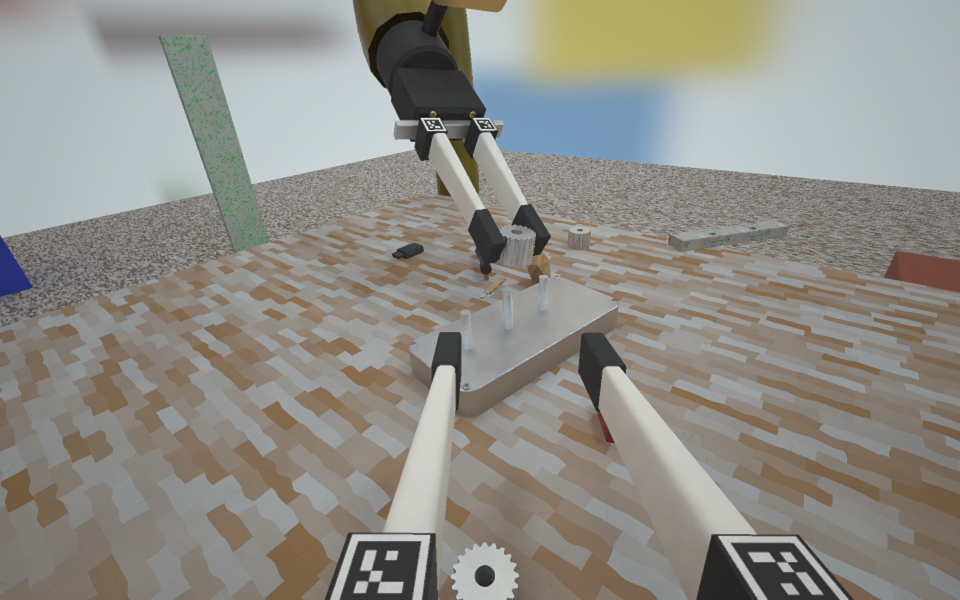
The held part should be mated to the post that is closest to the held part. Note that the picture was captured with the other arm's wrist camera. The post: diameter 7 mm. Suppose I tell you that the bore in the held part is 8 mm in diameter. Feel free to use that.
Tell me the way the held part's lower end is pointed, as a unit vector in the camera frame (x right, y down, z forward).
[-0.08, 0.85, 0.53]

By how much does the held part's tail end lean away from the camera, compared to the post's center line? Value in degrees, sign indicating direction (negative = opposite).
-2

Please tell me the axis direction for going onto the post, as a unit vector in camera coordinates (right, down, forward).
[0.04, 0.87, 0.48]

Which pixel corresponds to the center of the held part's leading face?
(513, 259)

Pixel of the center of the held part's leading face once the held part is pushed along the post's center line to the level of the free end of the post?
(513, 290)

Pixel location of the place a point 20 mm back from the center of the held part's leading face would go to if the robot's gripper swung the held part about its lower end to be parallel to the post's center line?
(513, 231)

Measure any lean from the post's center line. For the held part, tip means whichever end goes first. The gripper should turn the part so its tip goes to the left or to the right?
So the tip goes to the right.

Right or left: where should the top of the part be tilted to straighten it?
left

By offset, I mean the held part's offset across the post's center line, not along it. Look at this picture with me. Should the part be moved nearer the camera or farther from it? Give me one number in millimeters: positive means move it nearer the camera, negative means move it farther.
+4.3 mm

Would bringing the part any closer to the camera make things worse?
No

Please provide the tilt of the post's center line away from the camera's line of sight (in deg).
62°

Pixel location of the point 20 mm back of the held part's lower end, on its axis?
(516, 232)

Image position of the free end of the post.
(507, 293)

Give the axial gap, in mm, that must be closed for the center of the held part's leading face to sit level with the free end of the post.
24.2 mm
